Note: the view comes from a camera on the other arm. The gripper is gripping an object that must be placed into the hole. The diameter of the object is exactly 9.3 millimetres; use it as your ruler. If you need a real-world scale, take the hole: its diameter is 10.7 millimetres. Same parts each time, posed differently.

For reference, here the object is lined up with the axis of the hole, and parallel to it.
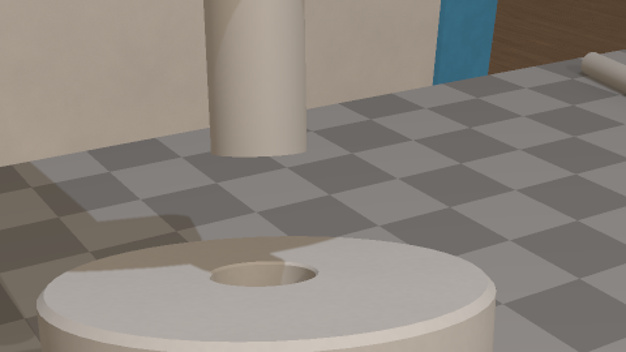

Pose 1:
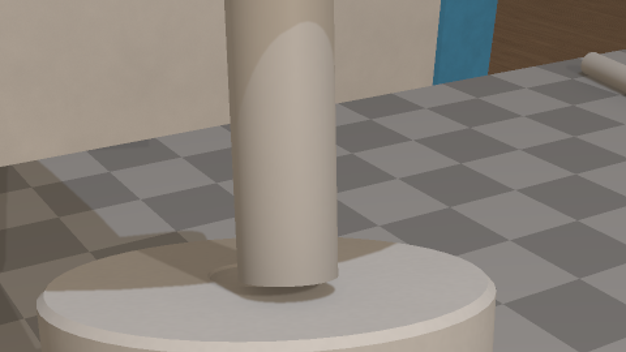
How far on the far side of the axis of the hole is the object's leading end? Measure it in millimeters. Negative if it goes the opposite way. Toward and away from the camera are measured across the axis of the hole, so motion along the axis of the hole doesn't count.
-8
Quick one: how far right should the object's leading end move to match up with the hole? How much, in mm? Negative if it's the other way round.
-2
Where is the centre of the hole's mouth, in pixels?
[262, 273]
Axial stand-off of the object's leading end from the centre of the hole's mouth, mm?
1 mm

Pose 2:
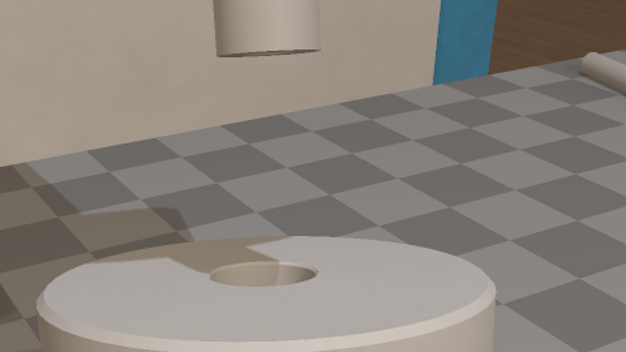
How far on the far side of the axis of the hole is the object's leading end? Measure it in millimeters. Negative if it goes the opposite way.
-4
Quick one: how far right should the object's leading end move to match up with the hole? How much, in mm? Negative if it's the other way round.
-1
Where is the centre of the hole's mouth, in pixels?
[262, 273]
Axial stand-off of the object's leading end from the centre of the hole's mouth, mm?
21 mm
